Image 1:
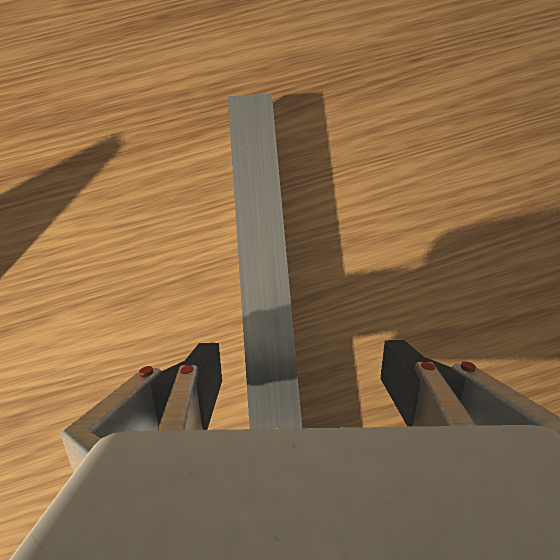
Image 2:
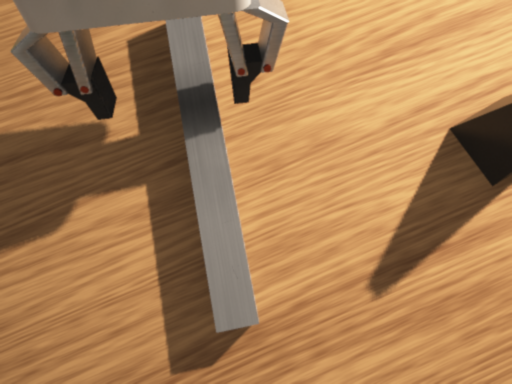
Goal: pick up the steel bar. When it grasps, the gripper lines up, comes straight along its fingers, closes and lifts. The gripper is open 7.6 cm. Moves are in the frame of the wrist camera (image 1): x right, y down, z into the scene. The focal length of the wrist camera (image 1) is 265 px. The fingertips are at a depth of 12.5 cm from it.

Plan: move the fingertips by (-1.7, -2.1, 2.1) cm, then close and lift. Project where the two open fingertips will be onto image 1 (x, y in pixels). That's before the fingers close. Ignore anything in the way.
(197, 312) and (335, 310)

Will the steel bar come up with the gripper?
Yes
